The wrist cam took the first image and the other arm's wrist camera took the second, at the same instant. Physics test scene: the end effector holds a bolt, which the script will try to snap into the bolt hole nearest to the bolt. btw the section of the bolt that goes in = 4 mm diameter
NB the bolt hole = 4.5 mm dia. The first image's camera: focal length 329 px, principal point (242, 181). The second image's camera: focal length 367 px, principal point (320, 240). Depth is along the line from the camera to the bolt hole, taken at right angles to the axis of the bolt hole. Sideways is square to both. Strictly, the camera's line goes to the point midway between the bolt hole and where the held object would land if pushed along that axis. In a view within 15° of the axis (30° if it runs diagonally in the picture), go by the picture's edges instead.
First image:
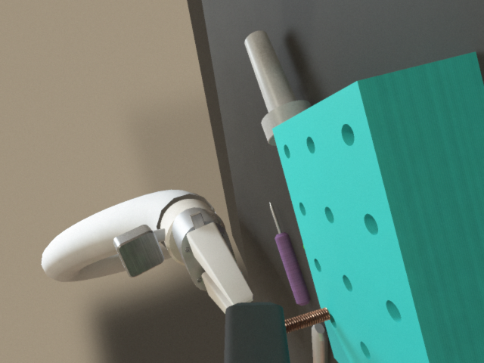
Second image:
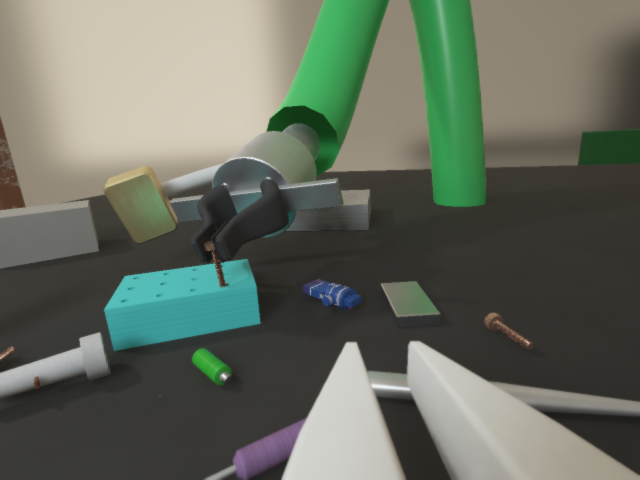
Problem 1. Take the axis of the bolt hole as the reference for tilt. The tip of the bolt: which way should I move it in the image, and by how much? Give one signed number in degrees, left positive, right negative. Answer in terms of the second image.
5°
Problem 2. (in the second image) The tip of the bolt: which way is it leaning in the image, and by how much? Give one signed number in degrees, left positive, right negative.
-5°
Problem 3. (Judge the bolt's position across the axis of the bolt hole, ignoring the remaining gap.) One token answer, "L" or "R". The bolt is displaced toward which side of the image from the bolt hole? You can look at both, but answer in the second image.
L
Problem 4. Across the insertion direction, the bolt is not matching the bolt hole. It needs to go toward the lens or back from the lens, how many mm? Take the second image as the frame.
Back from the lens, 2.1 mm.
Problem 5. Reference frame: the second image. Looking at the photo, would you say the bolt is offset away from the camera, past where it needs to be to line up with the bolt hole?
No
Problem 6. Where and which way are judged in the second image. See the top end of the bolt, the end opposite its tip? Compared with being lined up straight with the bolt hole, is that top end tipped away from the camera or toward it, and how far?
Away from the camera, 3 degrees.
